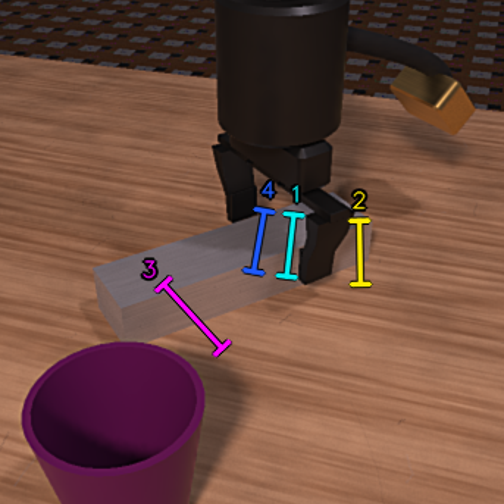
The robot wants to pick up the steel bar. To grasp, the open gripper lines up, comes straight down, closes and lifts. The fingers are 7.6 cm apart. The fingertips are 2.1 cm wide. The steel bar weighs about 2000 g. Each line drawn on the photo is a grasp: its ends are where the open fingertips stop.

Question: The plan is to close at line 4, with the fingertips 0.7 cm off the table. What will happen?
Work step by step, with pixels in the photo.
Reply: Open fingertips: (253, 271) and (264, 210)
Way in: a finger hits the steel bar at (268, 243).
Answer: A finger hits the steel bar on the way in.
